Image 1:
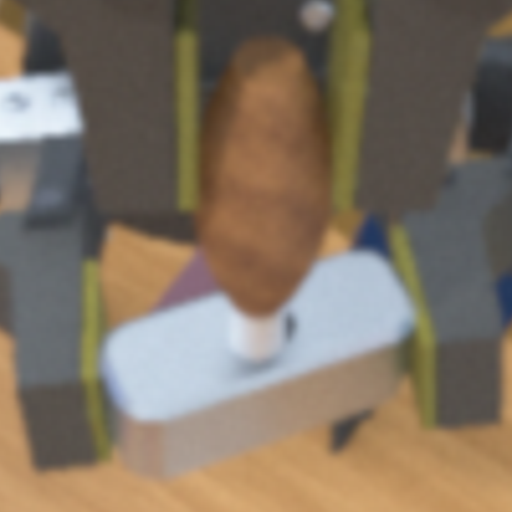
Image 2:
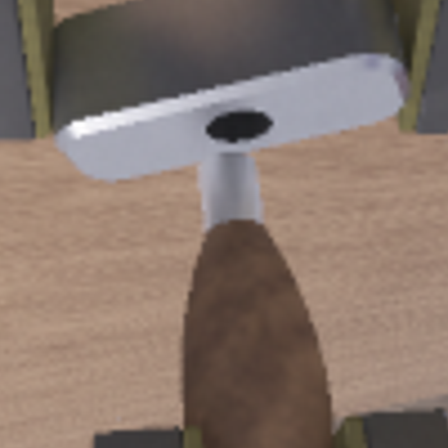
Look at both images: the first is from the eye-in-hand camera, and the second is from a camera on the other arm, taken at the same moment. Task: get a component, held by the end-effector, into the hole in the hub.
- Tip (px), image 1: [256, 338]
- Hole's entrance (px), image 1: [265, 324]
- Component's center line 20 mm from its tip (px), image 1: [260, 239]
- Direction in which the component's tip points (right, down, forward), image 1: [0.02, 0.66, 0.75]
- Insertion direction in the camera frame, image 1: [0.02, 0.66, 0.75]
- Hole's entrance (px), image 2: [239, 126]
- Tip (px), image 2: [226, 164]
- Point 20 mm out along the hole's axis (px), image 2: [260, 285]
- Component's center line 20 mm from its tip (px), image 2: [246, 323]
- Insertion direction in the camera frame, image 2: [-0.08, -0.87, 0.49]
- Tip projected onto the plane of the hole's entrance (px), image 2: [224, 143]
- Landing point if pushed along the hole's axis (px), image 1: [256, 351]
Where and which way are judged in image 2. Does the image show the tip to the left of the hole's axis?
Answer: Yes
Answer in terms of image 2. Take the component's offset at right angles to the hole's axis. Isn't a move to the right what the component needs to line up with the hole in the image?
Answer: Yes
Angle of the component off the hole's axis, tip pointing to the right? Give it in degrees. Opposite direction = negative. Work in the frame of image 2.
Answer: 0
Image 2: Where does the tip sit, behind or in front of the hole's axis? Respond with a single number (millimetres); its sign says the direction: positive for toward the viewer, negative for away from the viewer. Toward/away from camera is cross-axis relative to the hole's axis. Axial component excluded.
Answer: -3.9
